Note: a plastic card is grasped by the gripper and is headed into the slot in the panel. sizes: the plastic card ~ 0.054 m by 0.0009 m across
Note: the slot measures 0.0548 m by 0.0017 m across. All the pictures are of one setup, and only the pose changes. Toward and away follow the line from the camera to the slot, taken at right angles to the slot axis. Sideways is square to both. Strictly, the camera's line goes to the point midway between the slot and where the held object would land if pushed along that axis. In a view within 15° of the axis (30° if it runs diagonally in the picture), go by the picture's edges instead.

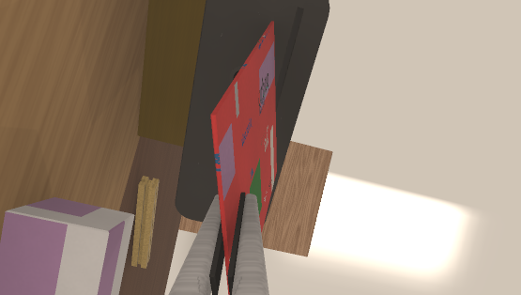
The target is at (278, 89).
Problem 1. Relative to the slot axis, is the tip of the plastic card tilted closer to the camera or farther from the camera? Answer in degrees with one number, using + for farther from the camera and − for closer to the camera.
3

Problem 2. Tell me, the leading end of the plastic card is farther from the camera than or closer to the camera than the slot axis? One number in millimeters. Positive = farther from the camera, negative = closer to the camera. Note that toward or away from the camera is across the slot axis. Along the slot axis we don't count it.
4.3

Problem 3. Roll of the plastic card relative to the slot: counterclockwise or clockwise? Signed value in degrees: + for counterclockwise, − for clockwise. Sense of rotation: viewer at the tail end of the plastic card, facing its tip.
16

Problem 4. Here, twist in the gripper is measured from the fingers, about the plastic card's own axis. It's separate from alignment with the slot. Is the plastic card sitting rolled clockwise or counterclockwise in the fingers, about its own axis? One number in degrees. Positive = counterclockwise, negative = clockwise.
0

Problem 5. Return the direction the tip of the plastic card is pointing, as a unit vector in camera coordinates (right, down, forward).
[0.08, -0.55, 0.83]

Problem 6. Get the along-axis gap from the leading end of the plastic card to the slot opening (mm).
2.1 mm

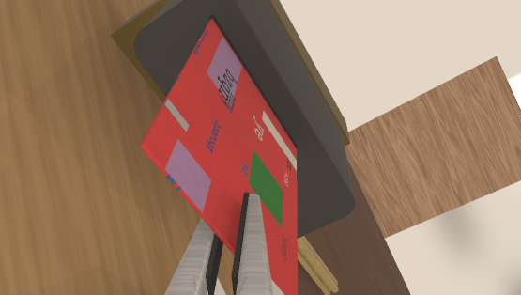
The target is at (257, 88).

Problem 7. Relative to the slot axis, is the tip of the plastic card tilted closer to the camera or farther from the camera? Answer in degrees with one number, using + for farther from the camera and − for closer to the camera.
0

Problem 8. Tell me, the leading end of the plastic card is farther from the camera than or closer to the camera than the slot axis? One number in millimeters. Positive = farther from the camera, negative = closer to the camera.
0.3

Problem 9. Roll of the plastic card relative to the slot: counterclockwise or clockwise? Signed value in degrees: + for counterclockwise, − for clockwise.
0

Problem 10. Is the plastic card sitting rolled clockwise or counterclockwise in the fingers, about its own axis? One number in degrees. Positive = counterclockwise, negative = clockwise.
30

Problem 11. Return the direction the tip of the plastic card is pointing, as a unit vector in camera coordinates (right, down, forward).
[0.00, -0.61, 0.79]

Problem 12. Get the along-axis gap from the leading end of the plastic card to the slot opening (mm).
0.6 mm

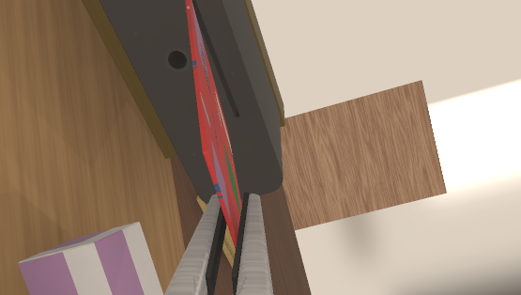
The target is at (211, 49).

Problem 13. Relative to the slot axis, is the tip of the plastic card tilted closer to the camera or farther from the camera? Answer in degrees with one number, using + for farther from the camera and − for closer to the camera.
-3

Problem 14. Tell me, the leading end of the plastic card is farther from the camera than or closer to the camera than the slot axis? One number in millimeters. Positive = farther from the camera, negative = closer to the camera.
0.1

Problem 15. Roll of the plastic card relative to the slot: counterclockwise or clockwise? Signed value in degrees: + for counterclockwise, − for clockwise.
-7

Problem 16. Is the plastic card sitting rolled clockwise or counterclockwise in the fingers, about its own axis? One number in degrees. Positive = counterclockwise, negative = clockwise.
7

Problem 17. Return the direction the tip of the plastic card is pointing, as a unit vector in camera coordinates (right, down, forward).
[-0.20, -0.70, 0.69]

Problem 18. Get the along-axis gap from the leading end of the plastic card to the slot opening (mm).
13.7 mm

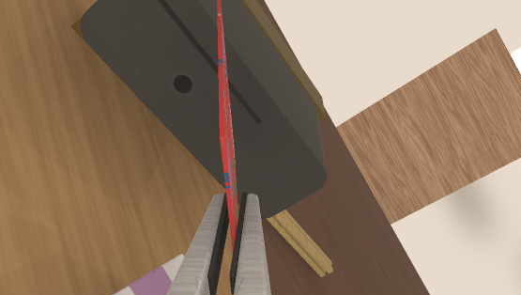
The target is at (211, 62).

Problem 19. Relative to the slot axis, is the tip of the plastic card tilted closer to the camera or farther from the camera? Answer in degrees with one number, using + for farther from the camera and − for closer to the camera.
-1

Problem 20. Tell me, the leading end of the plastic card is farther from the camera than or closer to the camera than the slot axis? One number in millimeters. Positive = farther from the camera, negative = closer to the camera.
1.2

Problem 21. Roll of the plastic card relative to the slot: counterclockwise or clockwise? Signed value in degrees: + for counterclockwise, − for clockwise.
-35

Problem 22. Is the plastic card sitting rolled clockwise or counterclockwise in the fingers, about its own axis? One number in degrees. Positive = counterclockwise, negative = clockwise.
0

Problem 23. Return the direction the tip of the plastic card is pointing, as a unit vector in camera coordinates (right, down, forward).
[-0.13, -0.66, 0.74]

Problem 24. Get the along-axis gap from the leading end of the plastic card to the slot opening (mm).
3.7 mm

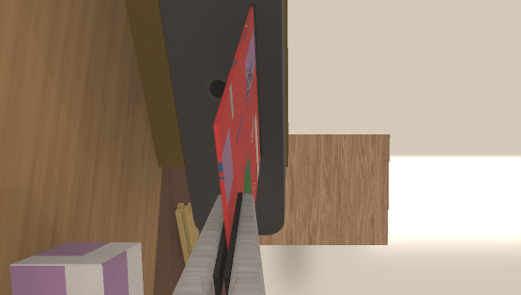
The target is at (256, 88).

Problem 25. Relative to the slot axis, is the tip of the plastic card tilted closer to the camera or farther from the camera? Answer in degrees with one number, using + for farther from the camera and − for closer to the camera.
0

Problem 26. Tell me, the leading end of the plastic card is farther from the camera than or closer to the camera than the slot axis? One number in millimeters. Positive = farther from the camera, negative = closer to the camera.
0.0

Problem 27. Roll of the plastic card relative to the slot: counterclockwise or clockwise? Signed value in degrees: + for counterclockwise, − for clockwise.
0

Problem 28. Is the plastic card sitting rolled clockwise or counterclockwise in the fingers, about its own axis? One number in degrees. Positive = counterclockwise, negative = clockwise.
0

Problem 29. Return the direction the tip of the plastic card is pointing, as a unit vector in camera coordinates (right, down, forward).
[0.00, -0.61, 0.79]

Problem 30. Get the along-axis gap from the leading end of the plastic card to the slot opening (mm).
0.9 mm

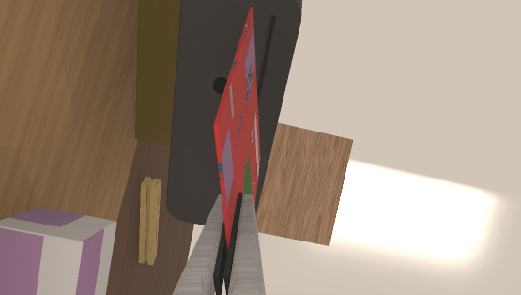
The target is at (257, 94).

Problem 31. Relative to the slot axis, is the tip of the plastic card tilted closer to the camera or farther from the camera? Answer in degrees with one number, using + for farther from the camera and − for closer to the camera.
2

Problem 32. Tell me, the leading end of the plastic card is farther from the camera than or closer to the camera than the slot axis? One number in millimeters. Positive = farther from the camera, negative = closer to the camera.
-3.0

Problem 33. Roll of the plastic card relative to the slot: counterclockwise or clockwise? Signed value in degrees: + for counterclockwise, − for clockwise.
13

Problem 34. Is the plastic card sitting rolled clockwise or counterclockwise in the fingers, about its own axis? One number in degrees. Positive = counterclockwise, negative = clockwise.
0

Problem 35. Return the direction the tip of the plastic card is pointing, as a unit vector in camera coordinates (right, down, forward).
[0.00, -0.61, 0.79]

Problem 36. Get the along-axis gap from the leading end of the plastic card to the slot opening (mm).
3.6 mm

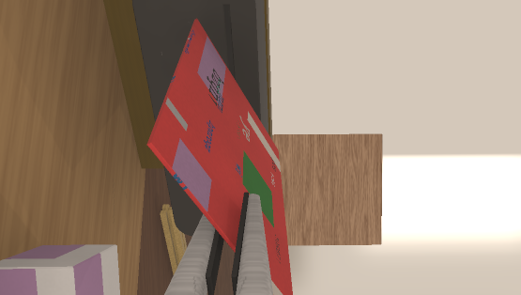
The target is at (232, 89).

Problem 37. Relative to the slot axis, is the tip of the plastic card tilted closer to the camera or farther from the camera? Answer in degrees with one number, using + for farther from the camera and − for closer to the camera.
1

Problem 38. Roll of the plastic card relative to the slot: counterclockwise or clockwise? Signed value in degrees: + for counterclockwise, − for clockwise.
28

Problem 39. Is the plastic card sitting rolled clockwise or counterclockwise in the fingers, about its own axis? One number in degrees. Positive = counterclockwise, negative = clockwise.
28

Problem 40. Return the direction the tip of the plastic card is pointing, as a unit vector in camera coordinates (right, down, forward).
[-0.07, -0.60, 0.79]

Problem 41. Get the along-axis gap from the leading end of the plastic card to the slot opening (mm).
0.8 mm

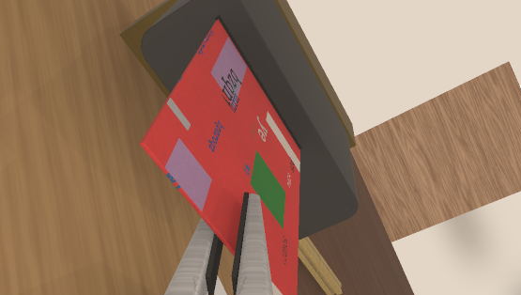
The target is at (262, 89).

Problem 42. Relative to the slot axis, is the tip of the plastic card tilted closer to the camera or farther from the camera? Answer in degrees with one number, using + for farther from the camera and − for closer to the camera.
0

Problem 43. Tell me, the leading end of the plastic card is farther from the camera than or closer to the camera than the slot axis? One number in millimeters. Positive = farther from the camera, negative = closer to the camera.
0.2

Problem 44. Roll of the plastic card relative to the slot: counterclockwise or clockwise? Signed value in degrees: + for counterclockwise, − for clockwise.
0

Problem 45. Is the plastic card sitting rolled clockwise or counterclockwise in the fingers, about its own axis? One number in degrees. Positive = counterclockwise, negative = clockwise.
30

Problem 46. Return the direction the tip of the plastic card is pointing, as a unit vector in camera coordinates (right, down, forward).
[0.02, -0.60, 0.80]

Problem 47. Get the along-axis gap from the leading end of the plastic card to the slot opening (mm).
1.2 mm
